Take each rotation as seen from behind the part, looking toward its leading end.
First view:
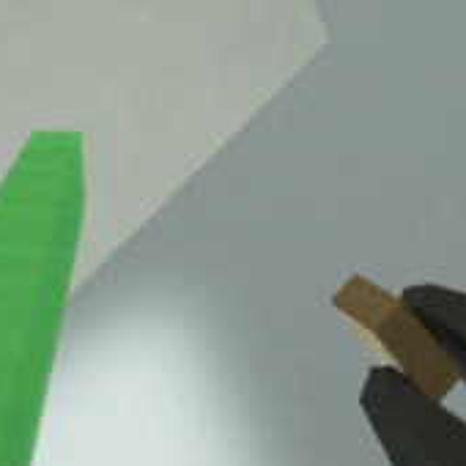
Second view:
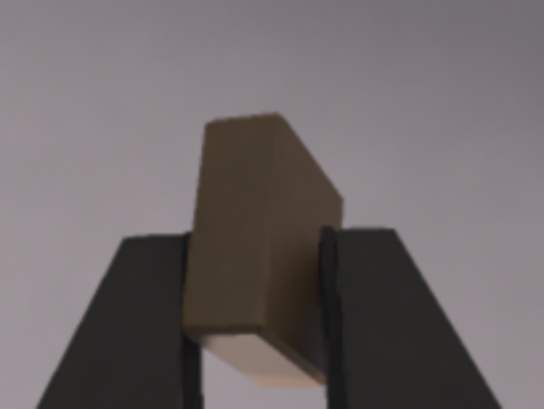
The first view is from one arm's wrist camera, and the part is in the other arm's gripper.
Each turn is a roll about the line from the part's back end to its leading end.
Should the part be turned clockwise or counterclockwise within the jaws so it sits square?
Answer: clockwise
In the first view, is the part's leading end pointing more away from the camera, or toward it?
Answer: toward
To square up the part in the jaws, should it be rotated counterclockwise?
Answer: no
